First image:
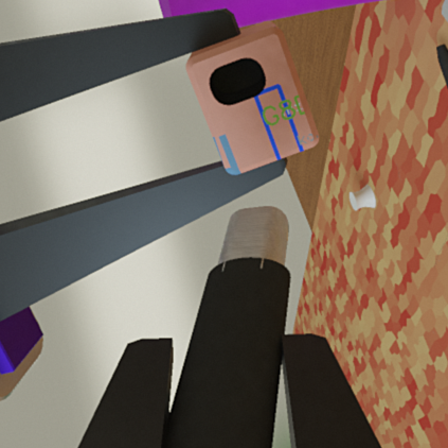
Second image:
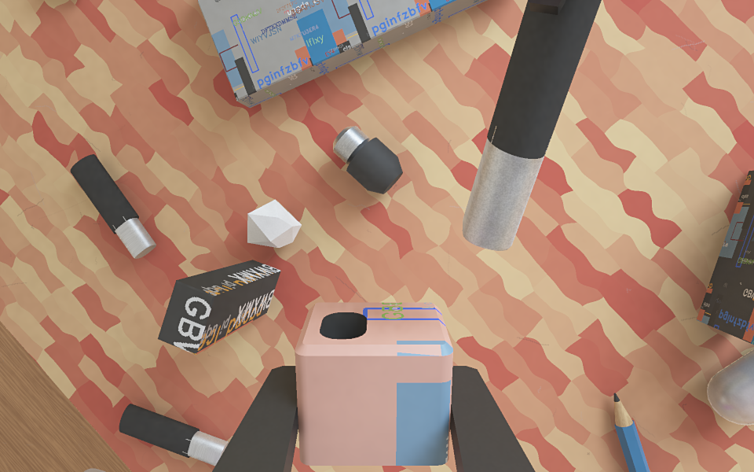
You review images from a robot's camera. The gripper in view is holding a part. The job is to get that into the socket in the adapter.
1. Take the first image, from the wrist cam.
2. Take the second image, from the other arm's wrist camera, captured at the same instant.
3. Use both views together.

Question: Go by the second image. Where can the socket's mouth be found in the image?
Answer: (343, 324)

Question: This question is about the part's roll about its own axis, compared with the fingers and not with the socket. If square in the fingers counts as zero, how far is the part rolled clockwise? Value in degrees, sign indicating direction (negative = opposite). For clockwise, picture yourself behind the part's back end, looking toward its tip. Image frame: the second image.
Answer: -12

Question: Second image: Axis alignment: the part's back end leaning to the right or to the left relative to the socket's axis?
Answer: Right

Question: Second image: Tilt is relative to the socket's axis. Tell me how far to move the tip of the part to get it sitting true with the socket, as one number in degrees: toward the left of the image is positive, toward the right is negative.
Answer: -12°

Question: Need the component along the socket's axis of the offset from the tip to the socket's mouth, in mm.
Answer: 21.5

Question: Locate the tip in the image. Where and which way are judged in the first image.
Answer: (259, 223)

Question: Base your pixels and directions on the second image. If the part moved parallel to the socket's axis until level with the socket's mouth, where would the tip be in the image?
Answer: (479, 336)

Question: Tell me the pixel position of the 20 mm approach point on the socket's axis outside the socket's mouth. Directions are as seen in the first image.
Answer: (238, 95)

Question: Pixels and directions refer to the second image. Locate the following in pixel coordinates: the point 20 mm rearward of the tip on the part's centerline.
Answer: (519, 133)

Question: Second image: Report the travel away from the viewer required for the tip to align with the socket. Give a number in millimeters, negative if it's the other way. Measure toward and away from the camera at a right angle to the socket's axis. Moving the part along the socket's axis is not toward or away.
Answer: 3.6

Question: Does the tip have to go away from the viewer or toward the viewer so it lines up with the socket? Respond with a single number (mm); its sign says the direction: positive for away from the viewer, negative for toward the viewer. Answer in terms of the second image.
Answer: 3.6

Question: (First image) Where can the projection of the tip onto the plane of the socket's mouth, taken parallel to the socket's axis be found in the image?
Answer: (255, 193)

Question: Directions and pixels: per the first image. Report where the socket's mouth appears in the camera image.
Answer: (237, 81)

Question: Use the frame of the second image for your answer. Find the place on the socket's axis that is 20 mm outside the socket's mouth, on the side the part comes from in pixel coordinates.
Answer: (342, 234)

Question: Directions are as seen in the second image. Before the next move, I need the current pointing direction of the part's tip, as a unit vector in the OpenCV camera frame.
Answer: [-0.18, 0.87, 0.46]

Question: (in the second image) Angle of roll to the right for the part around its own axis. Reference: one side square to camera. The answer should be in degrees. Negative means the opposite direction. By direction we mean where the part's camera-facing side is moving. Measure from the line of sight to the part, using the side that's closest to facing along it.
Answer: 9

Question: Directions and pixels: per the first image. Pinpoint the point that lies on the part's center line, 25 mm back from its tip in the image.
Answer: (244, 301)

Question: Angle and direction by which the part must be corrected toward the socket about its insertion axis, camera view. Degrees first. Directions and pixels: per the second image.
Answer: 9° counterclockwise

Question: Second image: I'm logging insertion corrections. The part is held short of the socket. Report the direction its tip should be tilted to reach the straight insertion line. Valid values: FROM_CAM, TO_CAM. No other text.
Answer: TO_CAM

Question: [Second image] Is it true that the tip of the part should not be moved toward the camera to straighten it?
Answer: No

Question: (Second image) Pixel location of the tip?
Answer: (485, 233)

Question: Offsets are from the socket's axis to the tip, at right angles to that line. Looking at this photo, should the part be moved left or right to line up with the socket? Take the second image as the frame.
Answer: It should be moved left.

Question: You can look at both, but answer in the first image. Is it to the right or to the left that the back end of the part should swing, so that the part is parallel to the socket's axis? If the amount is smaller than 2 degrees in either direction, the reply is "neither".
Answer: Right

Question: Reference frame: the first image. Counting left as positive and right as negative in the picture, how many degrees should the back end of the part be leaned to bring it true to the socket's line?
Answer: -9°

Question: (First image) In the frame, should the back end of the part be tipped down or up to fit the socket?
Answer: up
